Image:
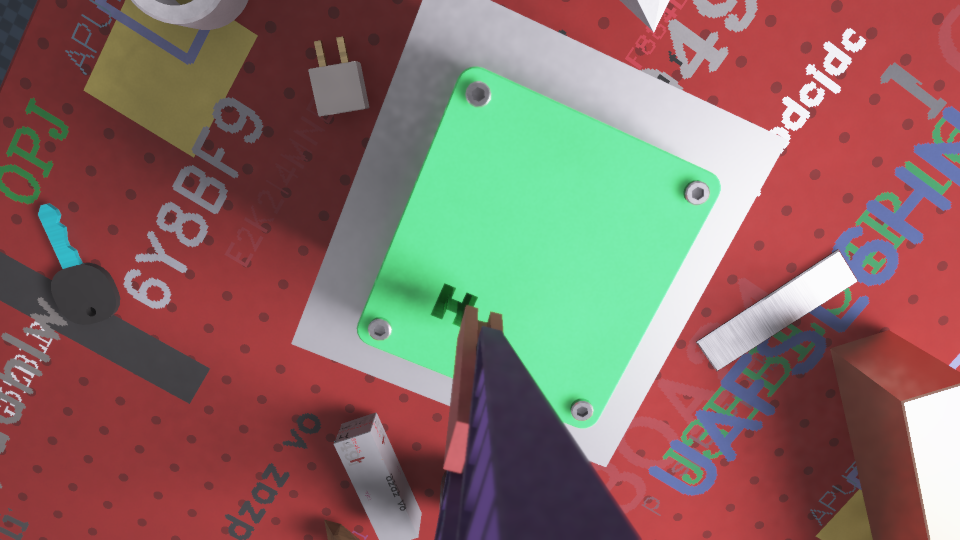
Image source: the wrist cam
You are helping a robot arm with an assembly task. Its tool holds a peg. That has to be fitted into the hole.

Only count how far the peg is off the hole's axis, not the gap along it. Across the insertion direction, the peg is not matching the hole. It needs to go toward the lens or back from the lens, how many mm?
Toward the lens, 2.2 mm.

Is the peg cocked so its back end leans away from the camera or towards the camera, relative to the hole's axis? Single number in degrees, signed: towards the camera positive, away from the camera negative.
-1

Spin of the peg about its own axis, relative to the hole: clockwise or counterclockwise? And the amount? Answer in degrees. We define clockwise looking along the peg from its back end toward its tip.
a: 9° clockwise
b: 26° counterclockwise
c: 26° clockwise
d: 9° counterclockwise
d

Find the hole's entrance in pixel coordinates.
x=454, y=306

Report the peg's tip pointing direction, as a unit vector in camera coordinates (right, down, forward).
[0.01, -0.29, 0.96]

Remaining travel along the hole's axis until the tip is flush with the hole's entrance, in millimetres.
6.9 mm

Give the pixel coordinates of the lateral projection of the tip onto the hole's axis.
x=453, y=315

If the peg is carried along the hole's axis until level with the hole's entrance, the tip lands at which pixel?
x=479, y=316
